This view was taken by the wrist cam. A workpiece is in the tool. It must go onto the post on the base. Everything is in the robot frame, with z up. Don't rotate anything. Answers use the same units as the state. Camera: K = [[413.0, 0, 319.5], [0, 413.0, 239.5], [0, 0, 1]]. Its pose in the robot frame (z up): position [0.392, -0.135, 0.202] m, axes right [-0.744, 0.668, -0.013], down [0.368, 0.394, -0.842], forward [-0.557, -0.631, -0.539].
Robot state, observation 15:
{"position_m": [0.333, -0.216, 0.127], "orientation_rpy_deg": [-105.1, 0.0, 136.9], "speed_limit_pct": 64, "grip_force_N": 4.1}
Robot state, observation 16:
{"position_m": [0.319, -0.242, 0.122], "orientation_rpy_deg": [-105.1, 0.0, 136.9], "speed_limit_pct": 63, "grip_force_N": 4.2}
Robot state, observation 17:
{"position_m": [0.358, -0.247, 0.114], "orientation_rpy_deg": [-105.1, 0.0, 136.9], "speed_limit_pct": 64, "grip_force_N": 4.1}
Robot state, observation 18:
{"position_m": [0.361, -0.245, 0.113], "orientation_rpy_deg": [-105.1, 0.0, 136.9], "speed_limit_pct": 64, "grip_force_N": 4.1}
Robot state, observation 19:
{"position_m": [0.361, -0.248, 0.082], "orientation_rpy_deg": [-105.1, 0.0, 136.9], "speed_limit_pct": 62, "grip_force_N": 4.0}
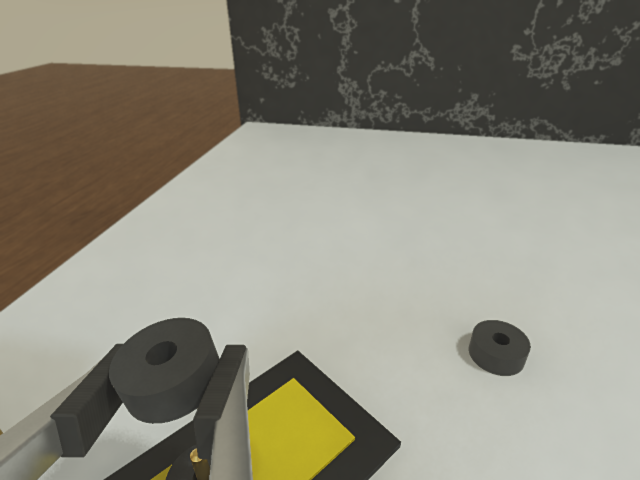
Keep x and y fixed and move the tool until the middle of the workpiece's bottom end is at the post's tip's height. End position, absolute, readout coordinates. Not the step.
[0.361, -0.248, 0.038]

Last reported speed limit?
62%
